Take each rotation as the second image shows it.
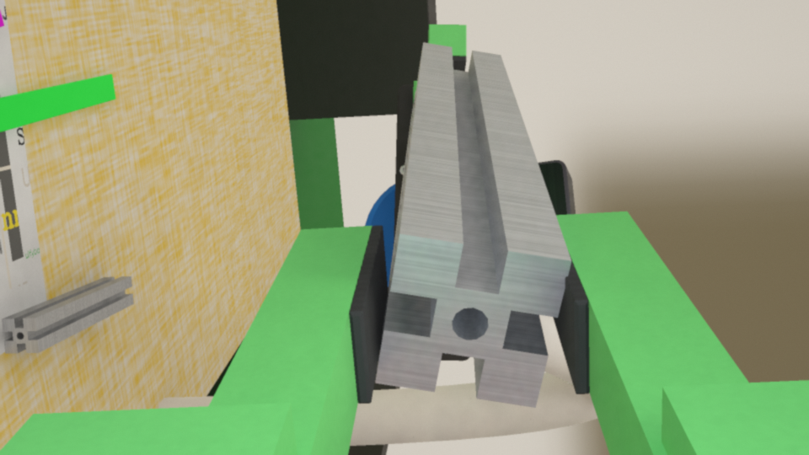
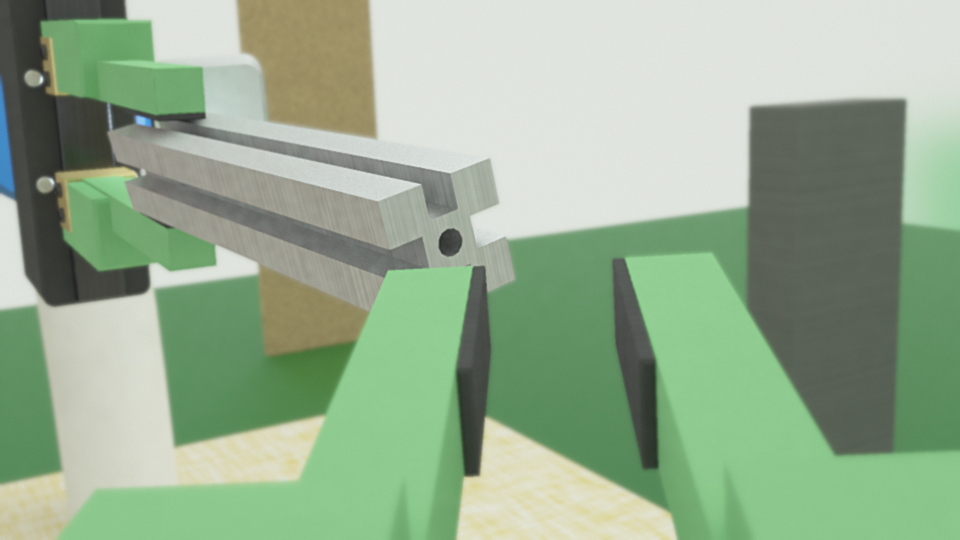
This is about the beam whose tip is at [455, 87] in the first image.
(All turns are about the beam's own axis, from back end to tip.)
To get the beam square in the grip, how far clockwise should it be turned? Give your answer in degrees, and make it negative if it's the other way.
13

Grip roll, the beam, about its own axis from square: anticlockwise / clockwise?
anticlockwise
